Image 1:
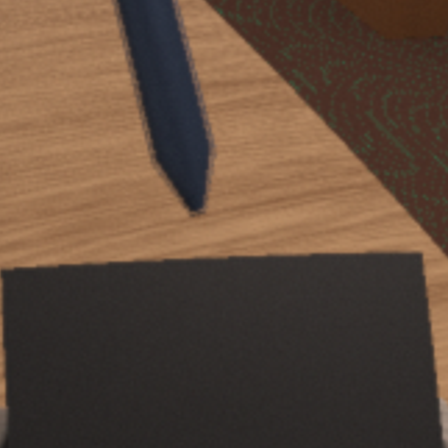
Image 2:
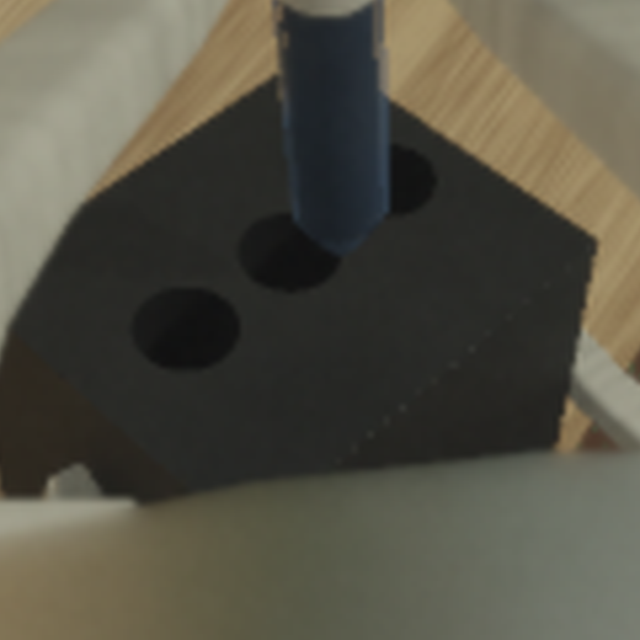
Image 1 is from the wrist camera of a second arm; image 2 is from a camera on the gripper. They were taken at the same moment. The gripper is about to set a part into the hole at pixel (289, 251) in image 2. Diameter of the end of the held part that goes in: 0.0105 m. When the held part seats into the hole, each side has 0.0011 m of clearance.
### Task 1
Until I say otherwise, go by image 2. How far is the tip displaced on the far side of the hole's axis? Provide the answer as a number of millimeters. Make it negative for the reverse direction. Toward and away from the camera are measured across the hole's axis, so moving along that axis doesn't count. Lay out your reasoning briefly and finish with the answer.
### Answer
Image 2: tip at (341, 246), hole at (289, 251)
Image 1: tip at (197, 213), hole at (210, 300)
Let g be the gap along the axis, d the offset away from image 2's camera, and s the offset to the right in image 2
s ≈ 6.0 mm
In image 2 it looks 0.7 mm out along the axis: 0.65 g + 0.76 d - 0.02 s = 0.7
In image 1 it looks 13.8 mm out along the axis: 0.97 g - 0.18 d + 0.14 s = 13.8
Solving: g = 11.7 mm, d = -8.9 mm
=> -8.9
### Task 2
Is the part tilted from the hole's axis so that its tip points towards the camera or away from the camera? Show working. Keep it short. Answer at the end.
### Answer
If it were straight, the part would be seen about 41° from end-on
It's seen about 30° from end-on
Its rear end leans 41 - 30 = 11° towards the camera, so its tip points away from the camera
=> Away
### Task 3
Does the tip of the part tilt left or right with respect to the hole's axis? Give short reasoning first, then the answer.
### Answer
Tip at (341, 246)
30 mm back along its center line: (333, 96)
If it were straight, that would be at (349, 56)
The difference has a component of 14.8 px left
At about 9.82 px/mm, that's 14.8 / 9.82 = 1.5 mm
Its rear end leans asin(1.5 / 30) = 3° that way, so its tip points right
=> Right
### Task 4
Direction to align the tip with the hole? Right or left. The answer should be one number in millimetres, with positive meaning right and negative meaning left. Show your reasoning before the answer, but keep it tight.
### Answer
Tip at (341, 246), hole at (289, 251)
Gap along the axis ≈ 11.6 mm
Pushed straight in, it lands at (338, 309)
Its miss has a component of 50.3 px right
Scale that way ≈ 8.34 px/mm
Offset = 50.3 / 8.34 = 6.0 mm
=> -6.0
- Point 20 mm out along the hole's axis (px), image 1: (200, 187)
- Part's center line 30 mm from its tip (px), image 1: (155, 44)
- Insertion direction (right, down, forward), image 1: [0.07, 0.99, -0.10]
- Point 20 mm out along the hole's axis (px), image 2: (291, 138)
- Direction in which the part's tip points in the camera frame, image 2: [0.03, 0.68, 0.73]
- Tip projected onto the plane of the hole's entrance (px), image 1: (203, 284)
